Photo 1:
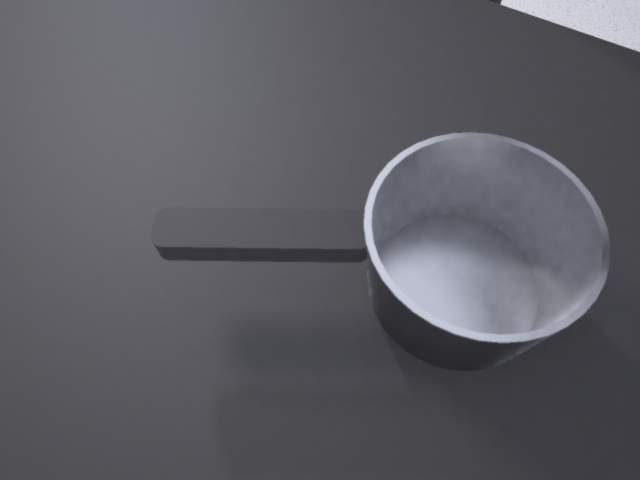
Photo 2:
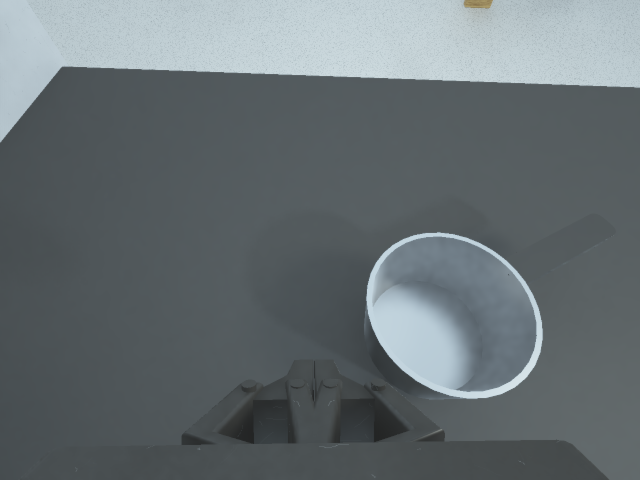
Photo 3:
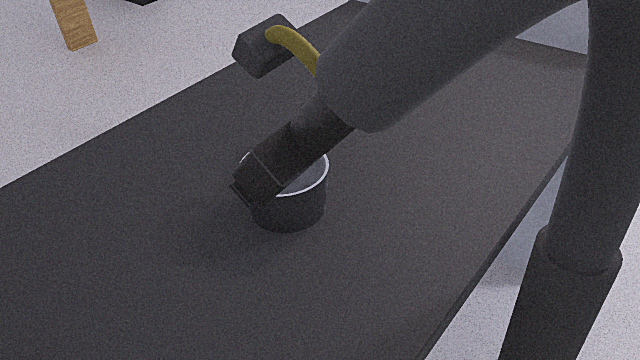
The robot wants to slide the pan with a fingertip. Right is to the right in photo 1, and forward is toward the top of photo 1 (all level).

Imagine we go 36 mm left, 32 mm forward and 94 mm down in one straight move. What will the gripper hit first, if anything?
Nothing
